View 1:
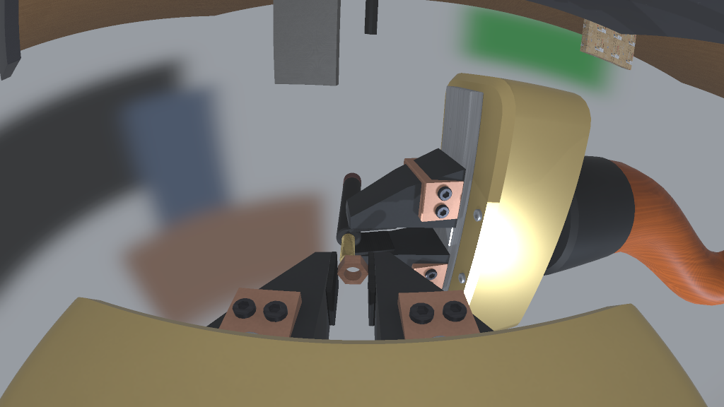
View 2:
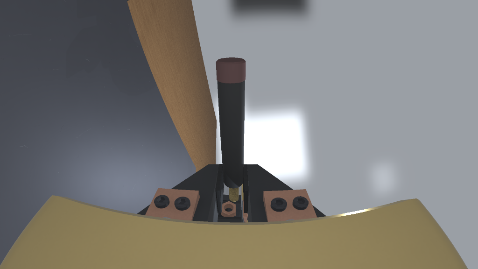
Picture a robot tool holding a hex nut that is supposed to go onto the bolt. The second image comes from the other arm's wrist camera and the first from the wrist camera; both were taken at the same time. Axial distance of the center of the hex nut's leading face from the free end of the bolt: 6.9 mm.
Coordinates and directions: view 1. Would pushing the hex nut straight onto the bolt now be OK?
No. Swing the hex nut's back end 2.7° away from the camera, pivoting on its leading end. Shift the hex nut 2.4 mm left and 3.6 mm away from the camera. Then push it straight on.
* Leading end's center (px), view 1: [353, 265]
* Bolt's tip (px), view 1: [347, 260]
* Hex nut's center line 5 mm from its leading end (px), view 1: [352, 273]
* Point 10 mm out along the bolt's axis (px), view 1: [346, 277]
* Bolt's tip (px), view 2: [234, 198]
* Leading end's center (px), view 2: [228, 207]
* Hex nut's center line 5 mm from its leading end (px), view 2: [228, 211]
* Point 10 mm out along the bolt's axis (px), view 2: [234, 207]
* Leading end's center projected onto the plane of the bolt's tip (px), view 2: [228, 201]
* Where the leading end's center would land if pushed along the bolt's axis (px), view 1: [353, 254]
